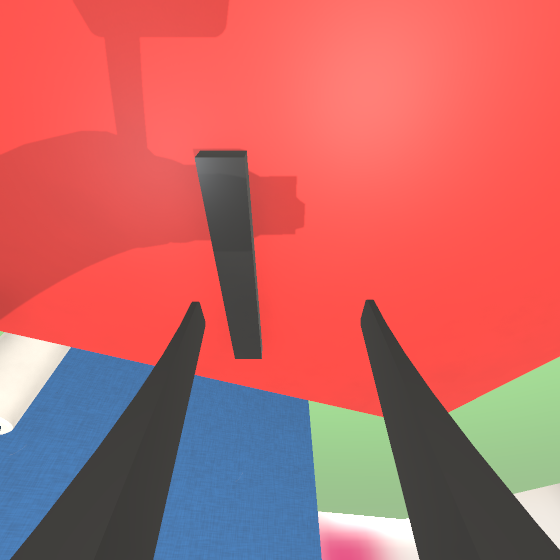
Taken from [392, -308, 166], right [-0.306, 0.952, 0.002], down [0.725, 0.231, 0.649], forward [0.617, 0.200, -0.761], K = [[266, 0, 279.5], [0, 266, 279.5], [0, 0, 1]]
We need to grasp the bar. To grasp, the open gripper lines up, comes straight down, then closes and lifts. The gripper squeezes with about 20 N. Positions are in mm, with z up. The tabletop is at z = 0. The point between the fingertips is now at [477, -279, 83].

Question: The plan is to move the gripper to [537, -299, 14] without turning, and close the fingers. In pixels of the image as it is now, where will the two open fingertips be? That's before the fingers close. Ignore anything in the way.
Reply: [186, 291] and [281, 290]

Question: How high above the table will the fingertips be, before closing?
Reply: 14 mm

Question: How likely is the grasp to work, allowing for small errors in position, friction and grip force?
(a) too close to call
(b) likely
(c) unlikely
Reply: a
